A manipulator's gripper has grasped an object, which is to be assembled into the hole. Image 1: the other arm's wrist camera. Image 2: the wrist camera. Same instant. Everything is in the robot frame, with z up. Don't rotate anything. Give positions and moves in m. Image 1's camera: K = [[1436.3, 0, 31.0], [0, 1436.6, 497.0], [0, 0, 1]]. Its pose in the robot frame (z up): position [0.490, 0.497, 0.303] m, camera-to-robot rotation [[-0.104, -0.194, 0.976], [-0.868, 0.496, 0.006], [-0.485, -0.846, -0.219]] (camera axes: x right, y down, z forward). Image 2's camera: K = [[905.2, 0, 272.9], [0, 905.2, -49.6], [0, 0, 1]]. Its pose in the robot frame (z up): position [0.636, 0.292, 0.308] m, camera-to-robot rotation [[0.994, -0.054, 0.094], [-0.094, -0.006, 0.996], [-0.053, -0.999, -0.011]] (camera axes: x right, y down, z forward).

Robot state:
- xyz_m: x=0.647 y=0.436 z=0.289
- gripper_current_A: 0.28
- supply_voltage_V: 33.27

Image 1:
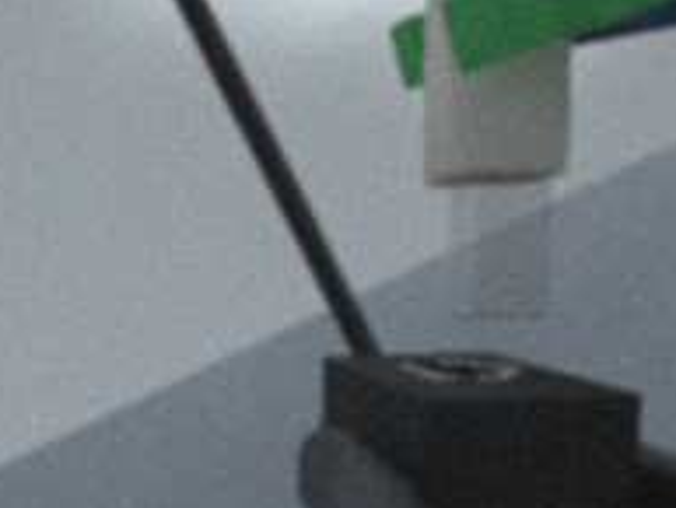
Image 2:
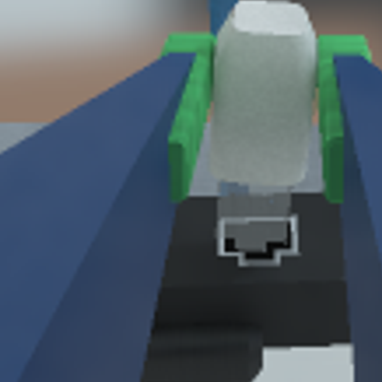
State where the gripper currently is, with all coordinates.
x=0.647 y=0.436 z=0.289

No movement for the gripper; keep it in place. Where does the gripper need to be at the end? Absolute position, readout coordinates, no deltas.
x=0.647 y=0.436 z=0.289

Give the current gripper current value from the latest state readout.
0.28 A
